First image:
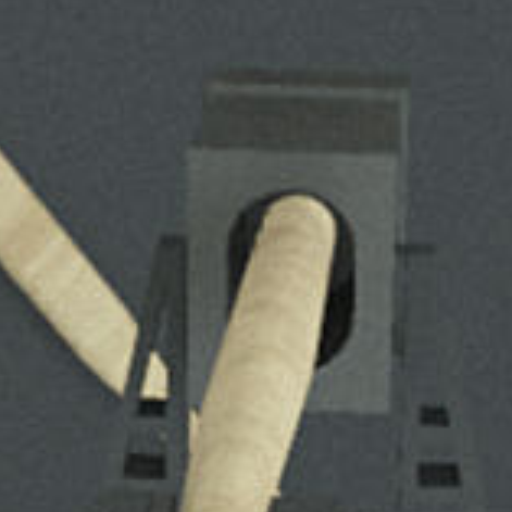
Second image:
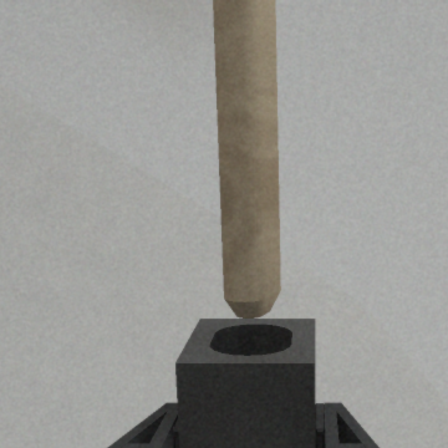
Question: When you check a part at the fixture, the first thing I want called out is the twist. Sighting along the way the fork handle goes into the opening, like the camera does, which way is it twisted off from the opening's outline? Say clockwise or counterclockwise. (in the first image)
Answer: clockwise
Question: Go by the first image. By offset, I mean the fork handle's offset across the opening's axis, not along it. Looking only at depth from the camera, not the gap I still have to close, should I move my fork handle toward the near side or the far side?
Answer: Toward the far side.
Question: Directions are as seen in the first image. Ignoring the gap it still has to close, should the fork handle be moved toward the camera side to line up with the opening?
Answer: No
